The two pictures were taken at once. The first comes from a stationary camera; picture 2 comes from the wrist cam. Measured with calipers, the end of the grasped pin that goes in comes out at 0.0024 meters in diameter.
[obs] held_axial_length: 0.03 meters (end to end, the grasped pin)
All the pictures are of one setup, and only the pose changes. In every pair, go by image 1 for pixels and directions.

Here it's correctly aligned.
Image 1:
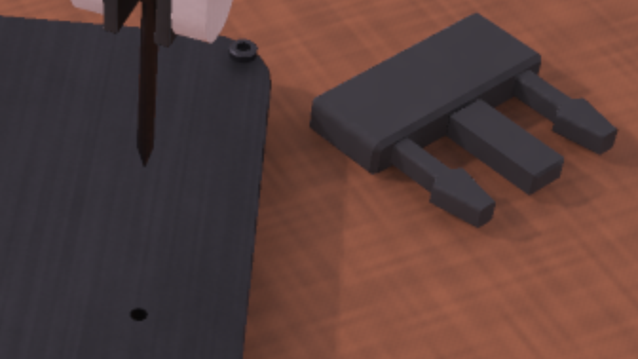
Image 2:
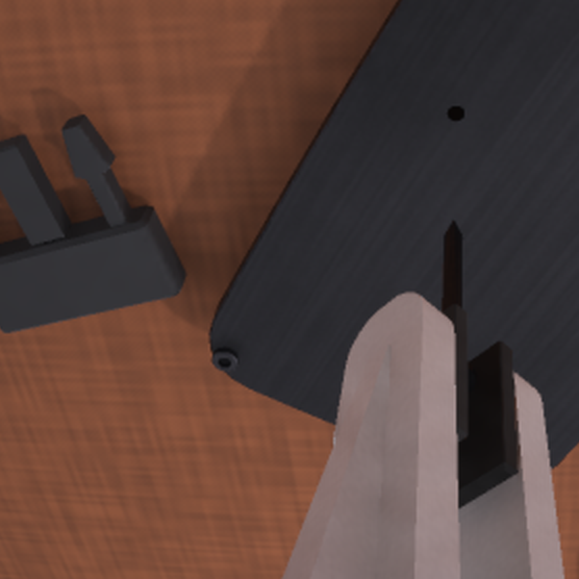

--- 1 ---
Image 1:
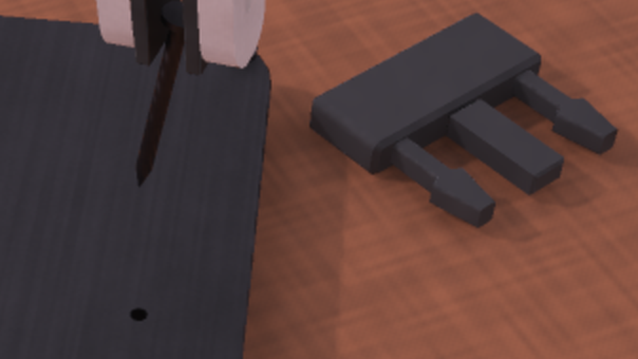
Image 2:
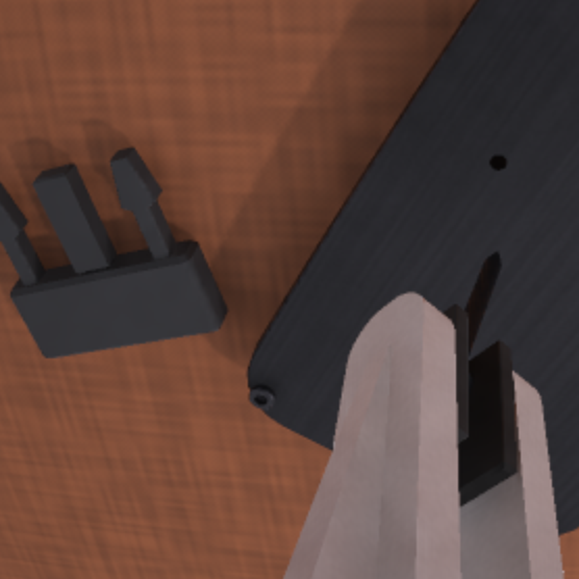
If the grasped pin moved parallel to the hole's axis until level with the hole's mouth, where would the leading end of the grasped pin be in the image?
[134, 321]

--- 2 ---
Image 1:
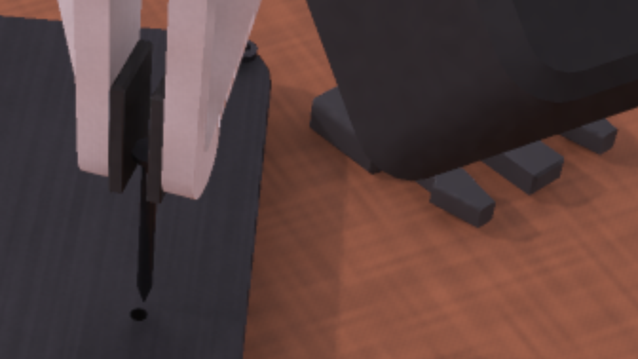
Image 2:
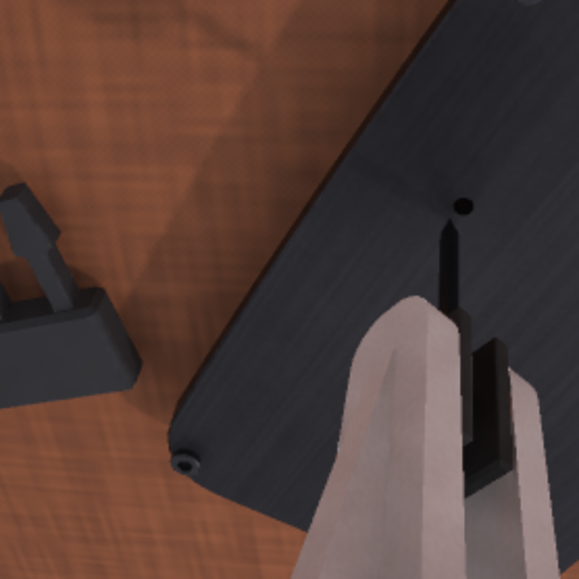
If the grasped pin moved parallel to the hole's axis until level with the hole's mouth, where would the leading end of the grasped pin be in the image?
[143, 303]

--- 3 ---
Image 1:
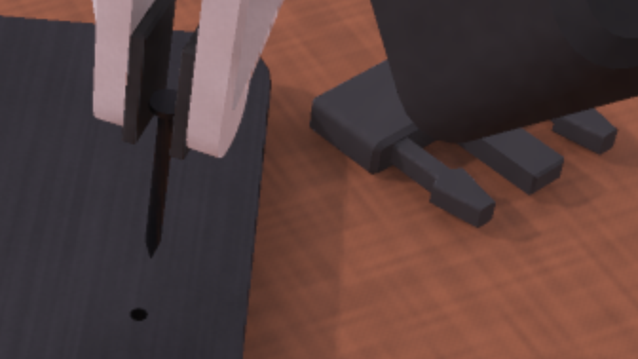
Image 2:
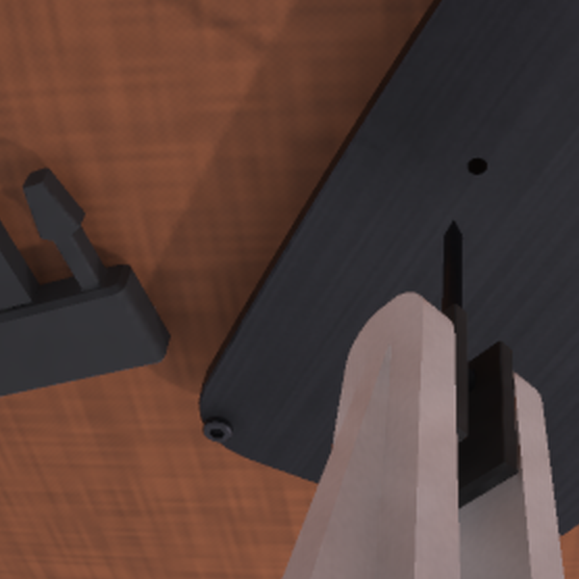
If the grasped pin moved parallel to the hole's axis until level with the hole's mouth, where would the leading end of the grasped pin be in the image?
[149, 293]

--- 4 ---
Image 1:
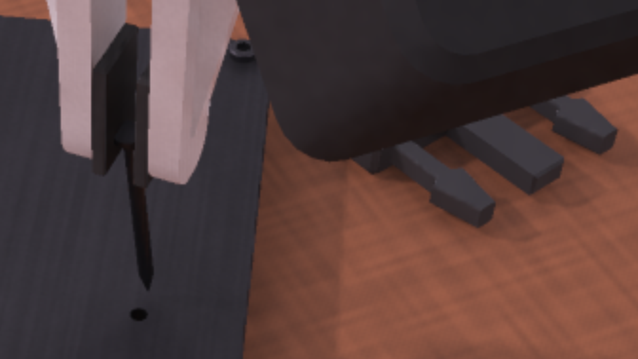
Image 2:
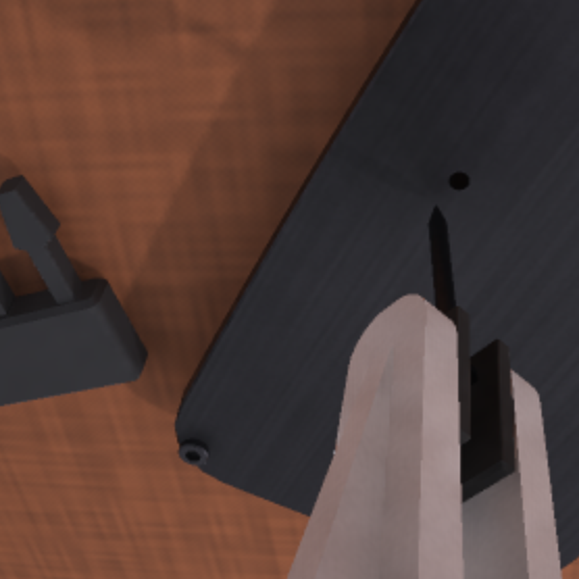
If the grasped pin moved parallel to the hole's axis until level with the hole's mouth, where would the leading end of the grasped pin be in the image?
[147, 295]

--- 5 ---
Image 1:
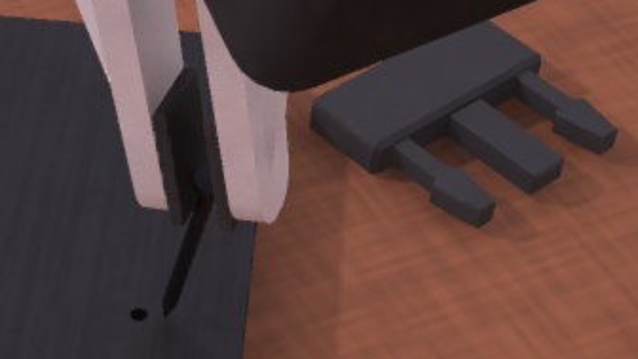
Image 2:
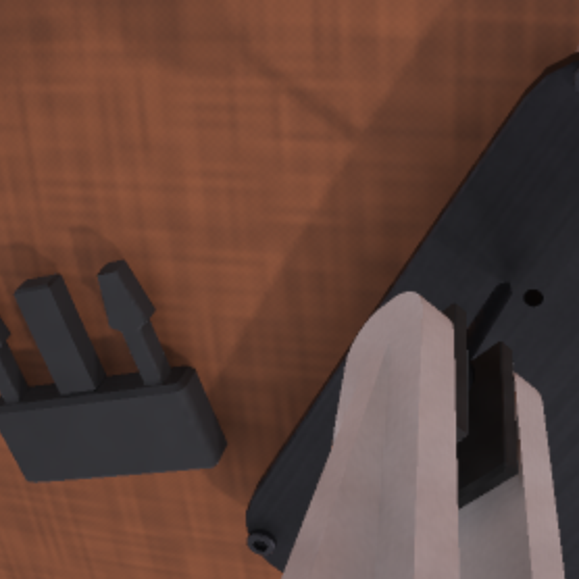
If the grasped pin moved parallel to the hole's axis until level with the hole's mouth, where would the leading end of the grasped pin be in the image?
[164, 317]
